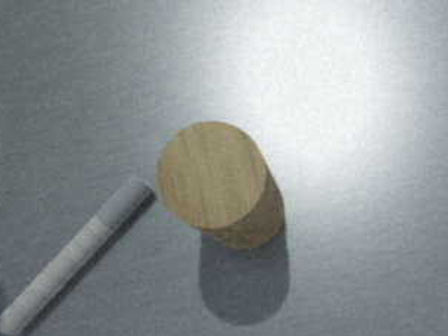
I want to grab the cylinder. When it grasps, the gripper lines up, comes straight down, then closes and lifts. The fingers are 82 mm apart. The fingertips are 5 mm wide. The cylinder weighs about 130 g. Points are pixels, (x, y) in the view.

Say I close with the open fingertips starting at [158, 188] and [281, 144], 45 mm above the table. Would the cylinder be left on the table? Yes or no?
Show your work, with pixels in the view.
Way in: clear.
The fingers overlap it by 30 mm from their tips.
Width at the pads: 57 mm
Once gripped, the pads press on it about 10° from head-on.
Weight: about 130 g
Center of mass: [229, 193], 16 mm horizontally from the middle of where it's gripped
The pads can hold that.
Answer: No
